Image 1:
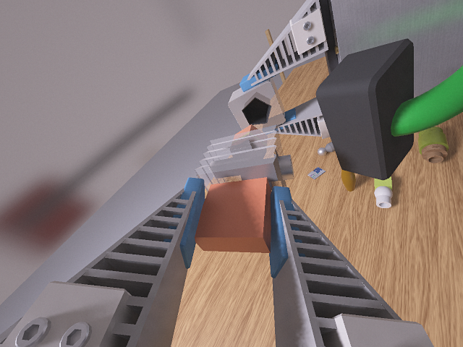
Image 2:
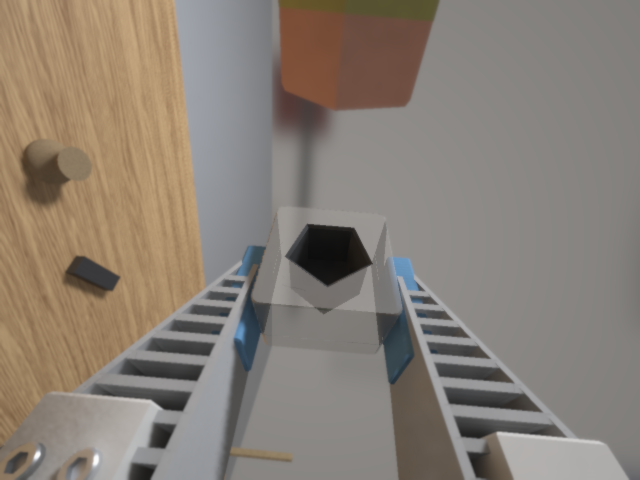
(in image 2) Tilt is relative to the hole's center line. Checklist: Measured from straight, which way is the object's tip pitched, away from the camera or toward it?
The tip is pitched 1.8° toward the camera.
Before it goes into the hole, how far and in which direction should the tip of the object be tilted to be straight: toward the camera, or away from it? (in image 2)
1.8° away from the camera
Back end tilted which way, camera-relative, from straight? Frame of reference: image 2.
Away from the camera.
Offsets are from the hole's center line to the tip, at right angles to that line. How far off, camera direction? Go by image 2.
2 mm too far from the camera.
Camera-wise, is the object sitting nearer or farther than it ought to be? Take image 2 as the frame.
farther
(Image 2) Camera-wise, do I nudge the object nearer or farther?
nearer
